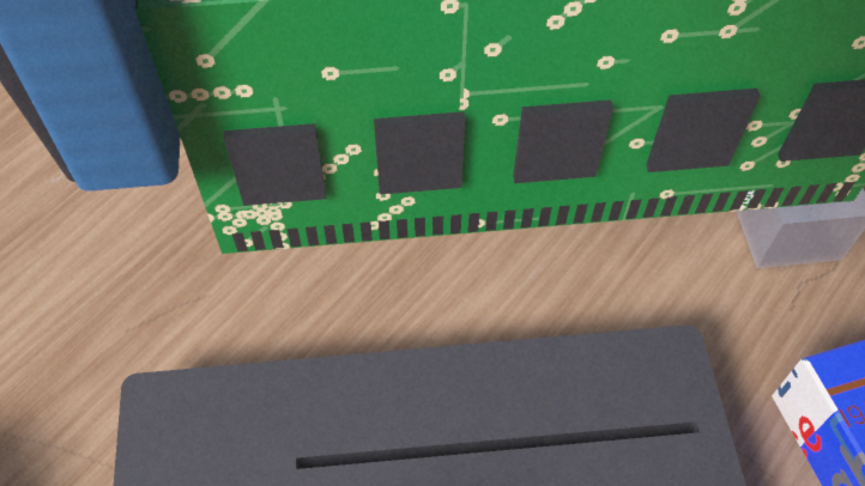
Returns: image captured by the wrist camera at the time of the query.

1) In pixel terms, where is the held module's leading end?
(539, 222)

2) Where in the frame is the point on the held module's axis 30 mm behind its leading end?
(577, 18)

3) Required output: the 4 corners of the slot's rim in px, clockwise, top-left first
(301, 457), (691, 422), (694, 433), (301, 468)

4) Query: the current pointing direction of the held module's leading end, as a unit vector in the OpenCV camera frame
[0.02, 0.51, 0.86]

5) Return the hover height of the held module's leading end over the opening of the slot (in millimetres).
68.8 mm

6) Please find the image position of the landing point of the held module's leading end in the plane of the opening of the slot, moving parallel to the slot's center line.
(498, 445)

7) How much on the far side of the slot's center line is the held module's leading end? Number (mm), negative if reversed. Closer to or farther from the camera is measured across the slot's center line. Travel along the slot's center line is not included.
0.0

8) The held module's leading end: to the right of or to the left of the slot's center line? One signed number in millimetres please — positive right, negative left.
0.0
